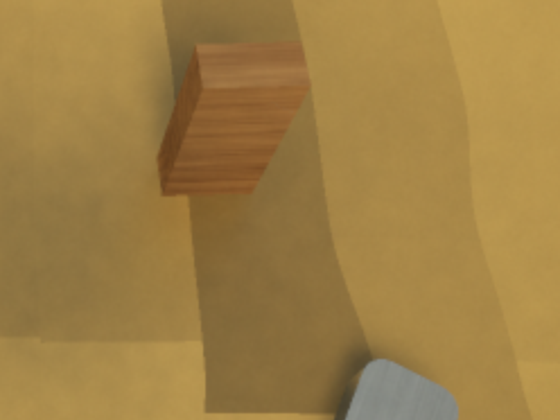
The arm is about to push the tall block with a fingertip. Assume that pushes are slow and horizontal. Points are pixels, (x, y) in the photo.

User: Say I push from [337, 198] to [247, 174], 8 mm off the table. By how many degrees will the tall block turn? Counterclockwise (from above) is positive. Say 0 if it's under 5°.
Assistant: 0
